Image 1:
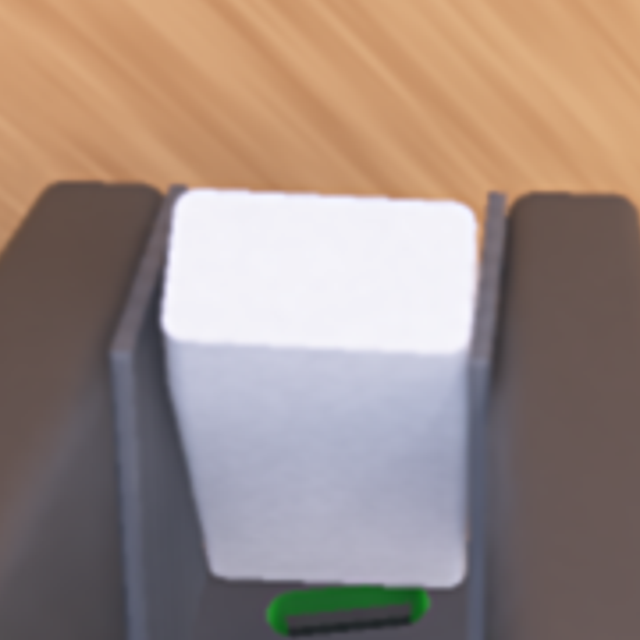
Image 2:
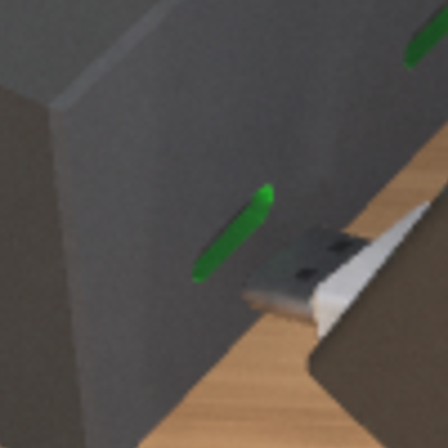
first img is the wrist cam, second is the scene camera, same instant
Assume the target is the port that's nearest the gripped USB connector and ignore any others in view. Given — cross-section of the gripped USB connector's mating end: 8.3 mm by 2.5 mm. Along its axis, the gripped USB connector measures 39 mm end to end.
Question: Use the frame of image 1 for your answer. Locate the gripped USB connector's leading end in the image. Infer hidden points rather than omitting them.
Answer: (344, 561)
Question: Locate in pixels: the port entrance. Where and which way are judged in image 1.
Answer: (348, 608)
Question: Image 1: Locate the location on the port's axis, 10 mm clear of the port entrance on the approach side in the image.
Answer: (339, 515)
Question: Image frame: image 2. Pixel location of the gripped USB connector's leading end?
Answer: (281, 265)
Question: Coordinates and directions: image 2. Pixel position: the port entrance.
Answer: (233, 234)
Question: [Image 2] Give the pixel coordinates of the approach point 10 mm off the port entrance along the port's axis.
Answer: (369, 294)
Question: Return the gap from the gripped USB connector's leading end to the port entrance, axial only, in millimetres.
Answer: 4 mm
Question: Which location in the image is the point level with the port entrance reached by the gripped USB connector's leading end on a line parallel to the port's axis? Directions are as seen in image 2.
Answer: (234, 244)
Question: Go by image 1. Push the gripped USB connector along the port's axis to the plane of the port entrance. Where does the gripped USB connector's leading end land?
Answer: (347, 593)
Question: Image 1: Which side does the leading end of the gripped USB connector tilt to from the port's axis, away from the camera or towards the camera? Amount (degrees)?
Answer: Away, 11 deg
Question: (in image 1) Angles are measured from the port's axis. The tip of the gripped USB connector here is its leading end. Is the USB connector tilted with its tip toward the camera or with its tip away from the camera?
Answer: It's tilted 11° with its tip away from the camera.
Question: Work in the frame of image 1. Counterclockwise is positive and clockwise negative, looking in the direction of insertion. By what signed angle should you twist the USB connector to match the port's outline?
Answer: +8°
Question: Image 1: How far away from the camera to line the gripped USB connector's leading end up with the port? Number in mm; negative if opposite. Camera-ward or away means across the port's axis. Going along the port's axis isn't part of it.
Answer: -1
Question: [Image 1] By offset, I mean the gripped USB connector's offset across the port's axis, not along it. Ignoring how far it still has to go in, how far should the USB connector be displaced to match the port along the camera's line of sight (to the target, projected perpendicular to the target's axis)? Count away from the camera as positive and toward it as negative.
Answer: -1 mm
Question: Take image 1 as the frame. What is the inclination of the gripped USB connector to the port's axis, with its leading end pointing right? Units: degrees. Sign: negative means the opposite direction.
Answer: 0
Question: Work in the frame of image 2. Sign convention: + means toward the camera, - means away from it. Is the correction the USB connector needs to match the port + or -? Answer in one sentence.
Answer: The correction is +.
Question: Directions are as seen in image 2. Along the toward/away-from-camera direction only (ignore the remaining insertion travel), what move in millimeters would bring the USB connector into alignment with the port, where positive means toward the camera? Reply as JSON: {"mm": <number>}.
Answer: {"mm": 1}
